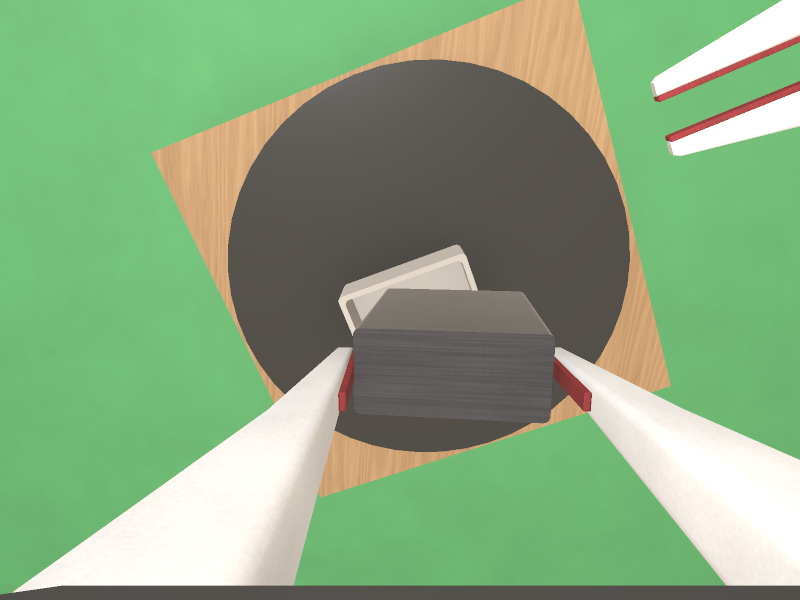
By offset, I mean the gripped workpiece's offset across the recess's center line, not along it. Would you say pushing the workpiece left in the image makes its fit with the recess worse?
No
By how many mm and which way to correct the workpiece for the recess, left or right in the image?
17.2 mm left
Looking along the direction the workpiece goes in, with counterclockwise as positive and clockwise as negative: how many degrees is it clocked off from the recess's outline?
-20°
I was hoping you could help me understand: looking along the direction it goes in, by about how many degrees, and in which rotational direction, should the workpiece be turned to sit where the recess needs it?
20° counterclockwise
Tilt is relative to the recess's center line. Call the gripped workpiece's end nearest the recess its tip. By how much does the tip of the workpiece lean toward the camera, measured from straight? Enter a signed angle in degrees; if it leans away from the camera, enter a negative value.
-6°
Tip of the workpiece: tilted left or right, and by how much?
Right by 5°
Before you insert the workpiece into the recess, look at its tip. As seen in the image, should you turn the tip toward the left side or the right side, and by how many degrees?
The left side, 5 degrees
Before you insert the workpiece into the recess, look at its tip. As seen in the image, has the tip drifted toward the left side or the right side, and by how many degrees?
The right side, 5 degrees
